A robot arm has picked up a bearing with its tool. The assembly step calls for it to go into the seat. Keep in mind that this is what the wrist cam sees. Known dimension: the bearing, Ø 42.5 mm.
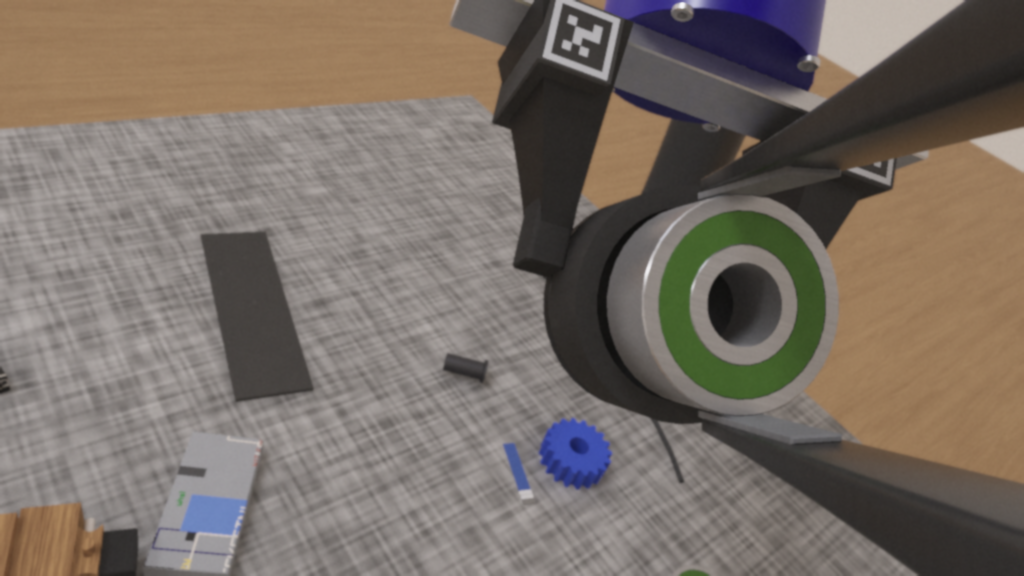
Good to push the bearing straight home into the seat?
Yes. It's lined up and straight, so guide it straight in.
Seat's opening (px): (688, 304)
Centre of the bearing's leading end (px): (699, 304)
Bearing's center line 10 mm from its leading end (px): (725, 304)
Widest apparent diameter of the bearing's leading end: 198 px
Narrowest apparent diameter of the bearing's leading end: 178 px
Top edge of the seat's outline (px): (688, 207)
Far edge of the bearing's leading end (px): (786, 304)
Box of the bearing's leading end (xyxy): [607, 206, 785, 403]
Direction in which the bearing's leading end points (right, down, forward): [-0.25, 0.01, 0.97]
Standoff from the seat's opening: 5.2 mm
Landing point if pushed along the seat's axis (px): (687, 304)
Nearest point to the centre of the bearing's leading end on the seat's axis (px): (700, 304)
